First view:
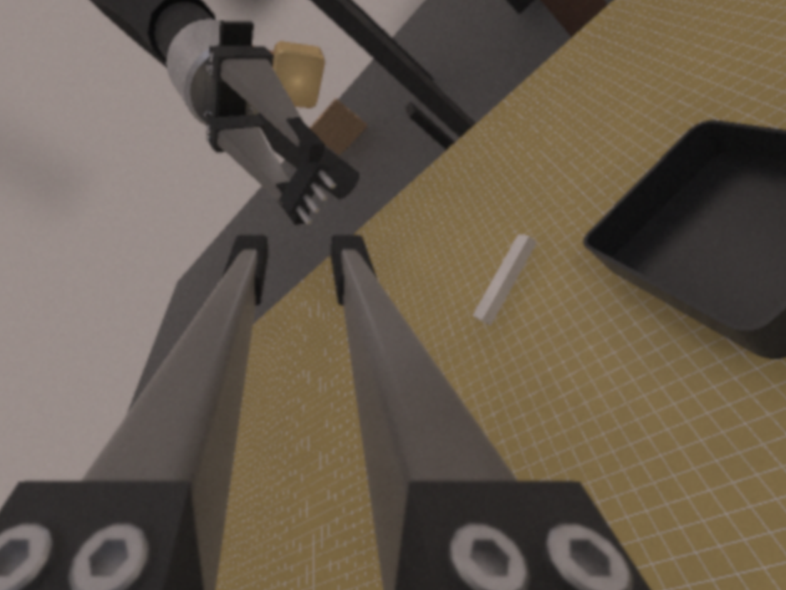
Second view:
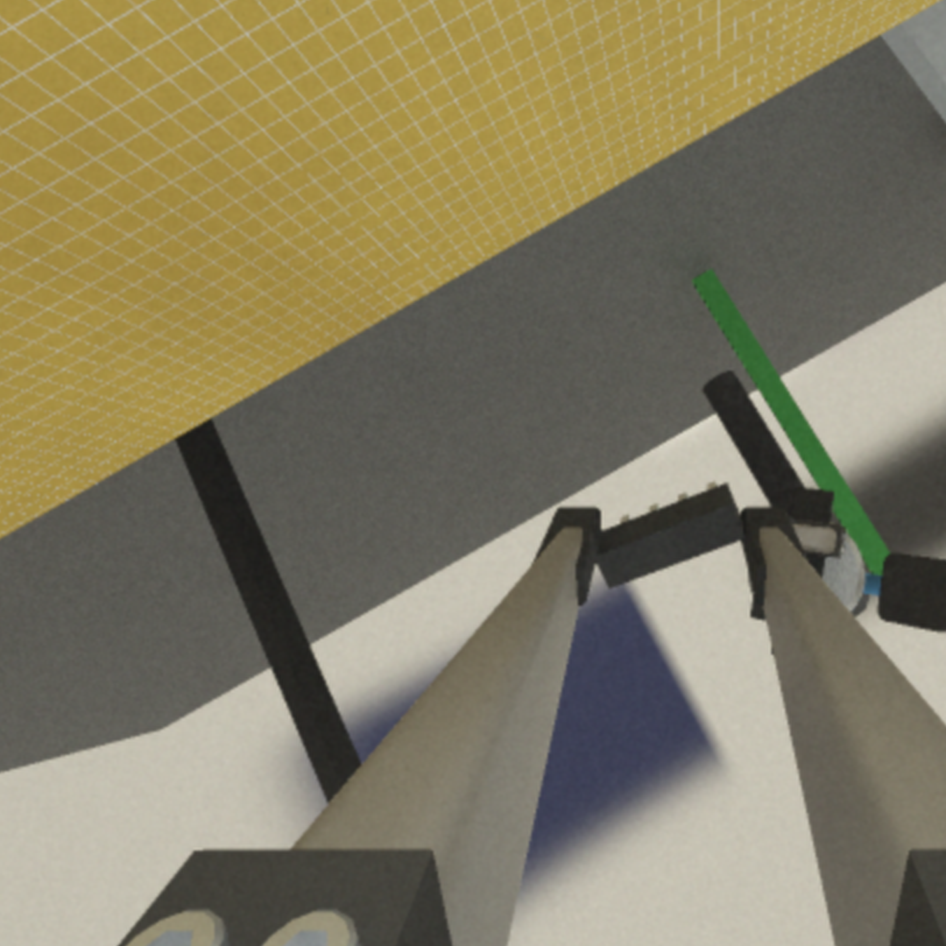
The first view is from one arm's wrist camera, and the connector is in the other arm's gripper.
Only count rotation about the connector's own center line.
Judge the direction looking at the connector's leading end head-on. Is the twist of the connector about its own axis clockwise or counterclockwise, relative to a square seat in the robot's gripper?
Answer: Clockwise

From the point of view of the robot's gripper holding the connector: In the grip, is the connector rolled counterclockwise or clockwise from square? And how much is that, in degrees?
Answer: 22.6 degrees counterclockwise

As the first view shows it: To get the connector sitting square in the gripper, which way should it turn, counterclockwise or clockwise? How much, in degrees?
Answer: 22.6 degrees counterclockwise
